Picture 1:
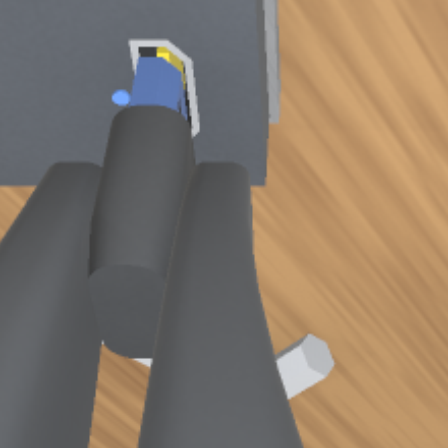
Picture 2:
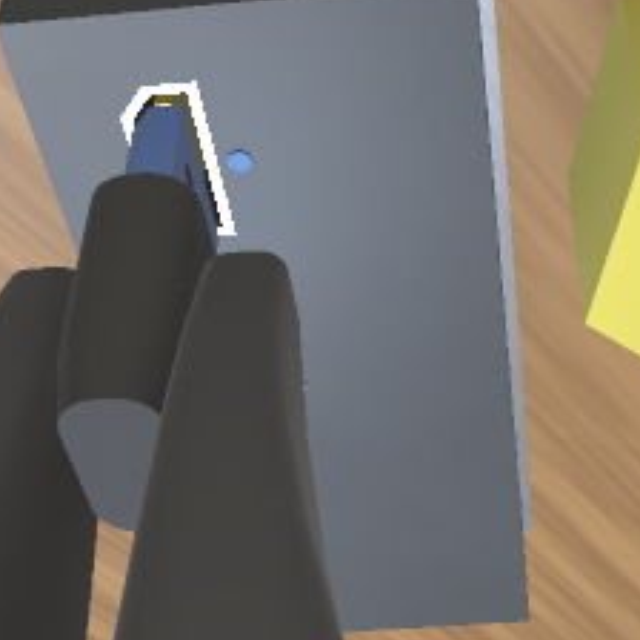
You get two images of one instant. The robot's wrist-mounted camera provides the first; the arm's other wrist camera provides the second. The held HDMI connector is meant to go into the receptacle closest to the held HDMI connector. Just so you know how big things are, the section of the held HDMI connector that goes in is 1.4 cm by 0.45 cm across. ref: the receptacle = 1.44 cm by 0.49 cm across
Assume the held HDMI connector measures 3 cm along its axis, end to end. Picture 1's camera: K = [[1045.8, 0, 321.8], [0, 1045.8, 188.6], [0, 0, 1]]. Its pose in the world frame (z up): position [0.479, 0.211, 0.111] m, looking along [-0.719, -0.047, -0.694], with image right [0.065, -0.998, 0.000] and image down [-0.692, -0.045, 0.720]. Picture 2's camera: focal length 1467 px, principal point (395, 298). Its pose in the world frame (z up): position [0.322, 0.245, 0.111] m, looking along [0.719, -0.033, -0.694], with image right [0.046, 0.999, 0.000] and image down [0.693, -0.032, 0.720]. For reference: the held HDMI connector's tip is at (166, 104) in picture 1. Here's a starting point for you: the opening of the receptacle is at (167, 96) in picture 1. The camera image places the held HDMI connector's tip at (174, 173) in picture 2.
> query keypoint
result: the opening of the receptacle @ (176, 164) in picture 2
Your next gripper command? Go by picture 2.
It's lined up and straight, so slide it straight in.
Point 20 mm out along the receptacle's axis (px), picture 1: (146, 226)
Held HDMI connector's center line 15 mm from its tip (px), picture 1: (151, 200)
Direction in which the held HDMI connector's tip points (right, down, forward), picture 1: [0.00, -0.72, 0.69]
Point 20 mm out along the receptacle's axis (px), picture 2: (147, 348)
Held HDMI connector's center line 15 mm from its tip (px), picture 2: (153, 308)
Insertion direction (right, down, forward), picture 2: [0.00, -0.72, 0.69]
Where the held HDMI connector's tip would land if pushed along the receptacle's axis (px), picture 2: (176, 163)
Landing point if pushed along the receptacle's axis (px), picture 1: (167, 97)

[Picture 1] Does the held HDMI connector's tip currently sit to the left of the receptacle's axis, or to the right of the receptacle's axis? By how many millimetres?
0 mm
